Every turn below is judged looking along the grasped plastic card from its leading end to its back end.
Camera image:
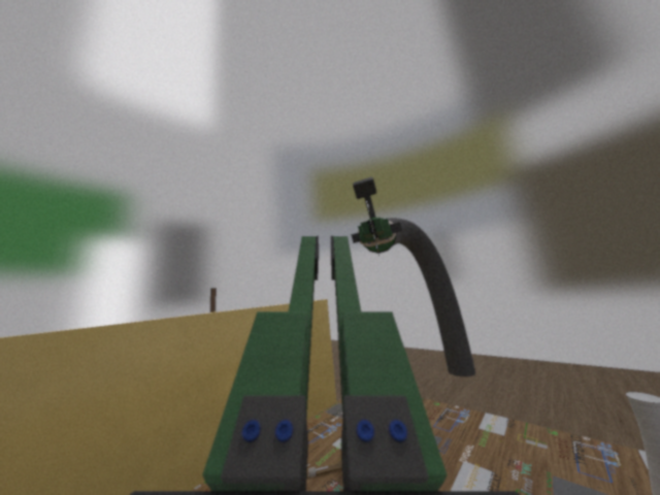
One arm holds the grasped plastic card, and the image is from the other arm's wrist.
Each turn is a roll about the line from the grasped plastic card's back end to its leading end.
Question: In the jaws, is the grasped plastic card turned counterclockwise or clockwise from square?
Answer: Clockwise

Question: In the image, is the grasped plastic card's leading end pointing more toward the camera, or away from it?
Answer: Toward

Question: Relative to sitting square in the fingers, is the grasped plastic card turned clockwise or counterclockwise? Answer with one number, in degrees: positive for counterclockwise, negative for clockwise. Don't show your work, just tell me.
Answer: -3
